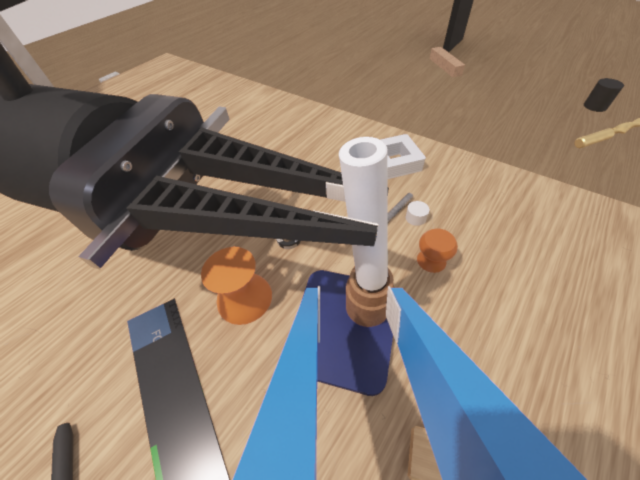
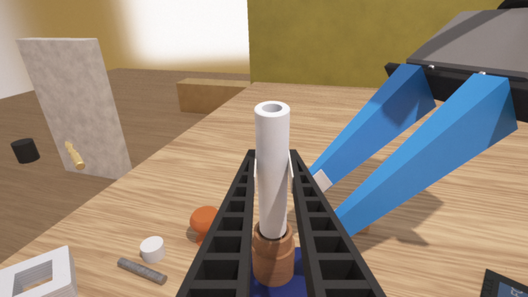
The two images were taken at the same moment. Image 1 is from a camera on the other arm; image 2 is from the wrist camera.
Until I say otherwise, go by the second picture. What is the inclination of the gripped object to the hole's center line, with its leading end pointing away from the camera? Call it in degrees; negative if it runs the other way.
7
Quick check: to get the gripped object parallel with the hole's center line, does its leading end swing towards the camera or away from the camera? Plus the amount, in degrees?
Towards, 7°
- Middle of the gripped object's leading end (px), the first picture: [371, 277]
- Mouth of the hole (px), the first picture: [371, 278]
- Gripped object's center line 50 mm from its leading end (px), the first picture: [367, 219]
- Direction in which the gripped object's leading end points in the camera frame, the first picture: [0.17, 0.63, 0.76]
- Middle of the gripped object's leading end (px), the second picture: [272, 227]
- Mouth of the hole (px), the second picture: [272, 229]
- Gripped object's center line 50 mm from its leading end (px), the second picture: [272, 168]
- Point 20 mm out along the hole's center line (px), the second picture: [272, 205]
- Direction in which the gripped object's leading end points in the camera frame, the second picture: [0.02, 0.84, 0.55]
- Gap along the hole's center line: 1.2 mm
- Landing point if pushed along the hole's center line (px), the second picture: [272, 229]
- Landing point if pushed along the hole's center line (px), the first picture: [371, 278]
